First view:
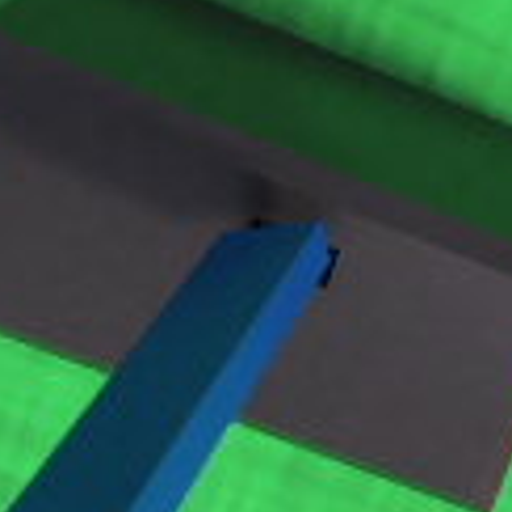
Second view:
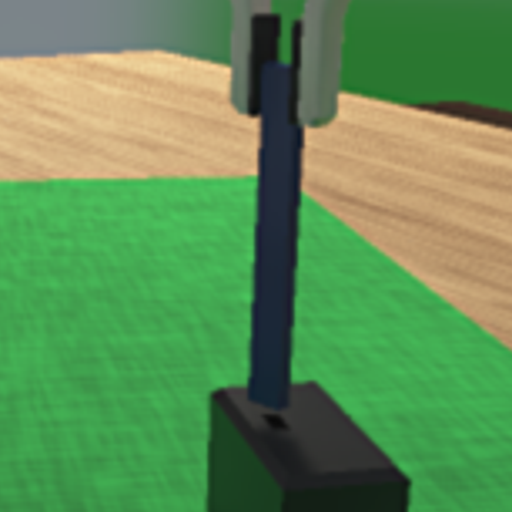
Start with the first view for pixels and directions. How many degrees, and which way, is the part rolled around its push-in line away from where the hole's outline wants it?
31° counterclockwise.
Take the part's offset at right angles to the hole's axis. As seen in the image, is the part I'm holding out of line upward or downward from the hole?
upward
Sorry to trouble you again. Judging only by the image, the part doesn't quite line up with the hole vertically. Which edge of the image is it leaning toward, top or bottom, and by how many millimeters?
Top, 1.9 mm
